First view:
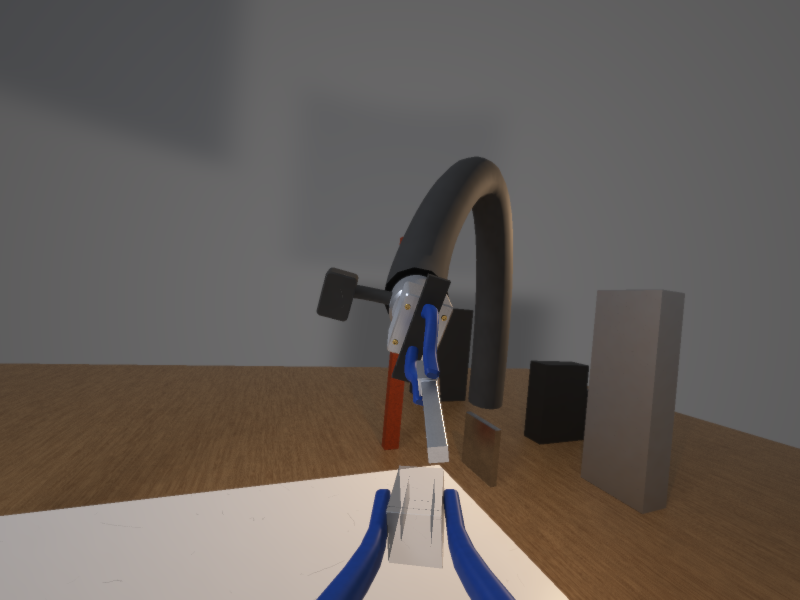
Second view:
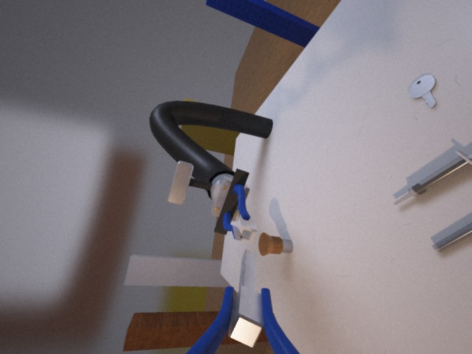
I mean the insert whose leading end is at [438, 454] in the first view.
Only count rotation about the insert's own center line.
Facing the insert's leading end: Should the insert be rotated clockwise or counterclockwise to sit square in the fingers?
Clockwise
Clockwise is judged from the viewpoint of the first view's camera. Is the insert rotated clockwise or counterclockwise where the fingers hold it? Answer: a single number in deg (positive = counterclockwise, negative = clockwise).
24
